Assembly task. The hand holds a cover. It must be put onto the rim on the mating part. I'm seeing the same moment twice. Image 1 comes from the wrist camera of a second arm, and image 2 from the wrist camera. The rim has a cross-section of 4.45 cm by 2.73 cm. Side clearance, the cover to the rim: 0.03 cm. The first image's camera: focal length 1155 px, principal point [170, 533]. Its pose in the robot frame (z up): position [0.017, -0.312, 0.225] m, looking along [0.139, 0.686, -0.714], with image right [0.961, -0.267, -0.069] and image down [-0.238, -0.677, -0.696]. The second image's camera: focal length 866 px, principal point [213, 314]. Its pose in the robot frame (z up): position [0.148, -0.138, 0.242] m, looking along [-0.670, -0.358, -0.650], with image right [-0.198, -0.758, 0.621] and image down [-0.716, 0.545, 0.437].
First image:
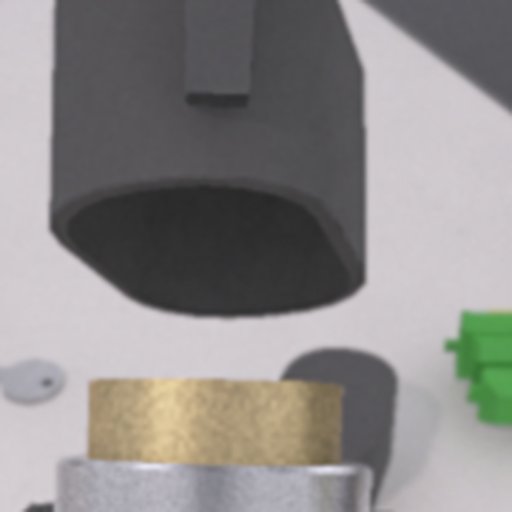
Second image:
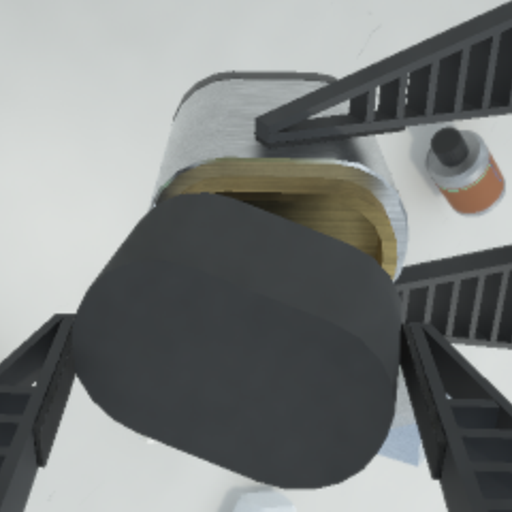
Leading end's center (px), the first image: [217, 261]
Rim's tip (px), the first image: [214, 387]
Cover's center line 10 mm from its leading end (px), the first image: [218, 179]
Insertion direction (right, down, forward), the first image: [-0.02, 1.00, 0.09]
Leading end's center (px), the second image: [259, 298]
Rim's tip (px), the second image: [276, 261]
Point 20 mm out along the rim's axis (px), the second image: [279, 312]
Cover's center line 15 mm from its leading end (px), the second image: [242, 343]
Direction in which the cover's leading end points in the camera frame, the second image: [0.23, -0.49, 0.84]
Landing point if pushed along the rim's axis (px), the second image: [259, 261]
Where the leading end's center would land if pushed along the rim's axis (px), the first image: [214, 388]
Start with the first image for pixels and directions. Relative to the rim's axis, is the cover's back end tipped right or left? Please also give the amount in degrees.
Left, 1°
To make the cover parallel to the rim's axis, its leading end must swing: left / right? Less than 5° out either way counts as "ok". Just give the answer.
ok
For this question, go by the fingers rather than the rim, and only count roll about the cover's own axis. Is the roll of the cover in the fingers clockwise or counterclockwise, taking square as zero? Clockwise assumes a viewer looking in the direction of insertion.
Clockwise
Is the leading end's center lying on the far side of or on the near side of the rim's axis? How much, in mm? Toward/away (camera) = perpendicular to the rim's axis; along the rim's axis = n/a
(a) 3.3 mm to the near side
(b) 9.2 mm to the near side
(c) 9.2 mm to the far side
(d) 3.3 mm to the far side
d
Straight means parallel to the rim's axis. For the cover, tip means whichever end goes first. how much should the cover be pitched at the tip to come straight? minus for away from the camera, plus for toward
-11°
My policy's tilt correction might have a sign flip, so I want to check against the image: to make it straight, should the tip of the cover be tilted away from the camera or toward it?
The tip should be tilted away from the camera.
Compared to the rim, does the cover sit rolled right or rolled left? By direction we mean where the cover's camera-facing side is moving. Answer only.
Left
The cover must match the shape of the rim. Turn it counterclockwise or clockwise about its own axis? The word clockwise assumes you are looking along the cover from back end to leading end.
Counterclockwise
